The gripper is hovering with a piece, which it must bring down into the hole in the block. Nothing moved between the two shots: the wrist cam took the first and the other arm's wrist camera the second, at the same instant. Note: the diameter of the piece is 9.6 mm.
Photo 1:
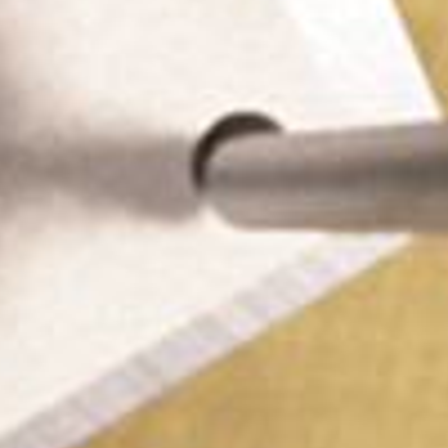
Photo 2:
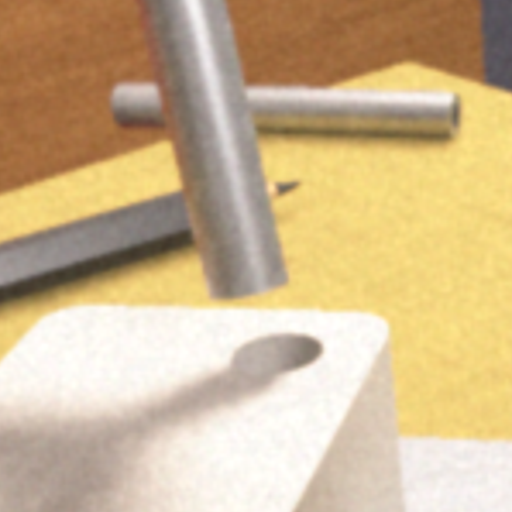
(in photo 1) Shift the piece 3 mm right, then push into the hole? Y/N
No. Tilt the piece's tail end 5° left and 14° down in the image, pivoting on its tip. Then make that move, and push it straight in.

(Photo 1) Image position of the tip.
(248, 183)

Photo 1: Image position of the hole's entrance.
(243, 163)

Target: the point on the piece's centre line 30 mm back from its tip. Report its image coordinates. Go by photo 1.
(402, 178)

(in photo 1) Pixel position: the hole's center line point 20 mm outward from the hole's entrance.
(316, 211)

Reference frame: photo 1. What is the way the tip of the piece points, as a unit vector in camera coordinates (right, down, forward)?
[-0.37, 0.02, 0.93]

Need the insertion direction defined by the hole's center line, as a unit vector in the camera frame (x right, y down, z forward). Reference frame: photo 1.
[-0.29, -0.23, 0.93]

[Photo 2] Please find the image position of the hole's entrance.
(277, 353)

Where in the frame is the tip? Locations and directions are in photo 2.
(249, 289)

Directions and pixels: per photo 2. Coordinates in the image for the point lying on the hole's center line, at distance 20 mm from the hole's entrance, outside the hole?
(255, 192)

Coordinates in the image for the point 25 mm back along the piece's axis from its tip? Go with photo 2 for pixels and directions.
(195, 66)

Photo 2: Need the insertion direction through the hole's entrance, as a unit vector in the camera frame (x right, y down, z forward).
[0.08, 0.80, 0.59]

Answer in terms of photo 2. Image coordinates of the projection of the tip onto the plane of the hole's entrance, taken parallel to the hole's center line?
(260, 361)

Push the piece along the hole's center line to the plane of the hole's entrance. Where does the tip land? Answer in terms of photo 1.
(217, 162)

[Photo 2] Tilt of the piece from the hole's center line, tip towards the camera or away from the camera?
towards

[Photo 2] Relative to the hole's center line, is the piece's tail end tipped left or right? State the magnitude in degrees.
left, 5°

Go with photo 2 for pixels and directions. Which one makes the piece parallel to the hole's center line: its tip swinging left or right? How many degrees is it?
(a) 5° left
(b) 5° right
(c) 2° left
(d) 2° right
a

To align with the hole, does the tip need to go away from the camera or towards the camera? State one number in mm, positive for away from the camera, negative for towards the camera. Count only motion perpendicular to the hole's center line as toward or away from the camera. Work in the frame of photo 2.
2

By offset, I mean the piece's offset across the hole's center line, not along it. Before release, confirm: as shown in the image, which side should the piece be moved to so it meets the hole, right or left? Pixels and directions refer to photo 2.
Right

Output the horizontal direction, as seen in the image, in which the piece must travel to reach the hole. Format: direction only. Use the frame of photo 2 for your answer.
right
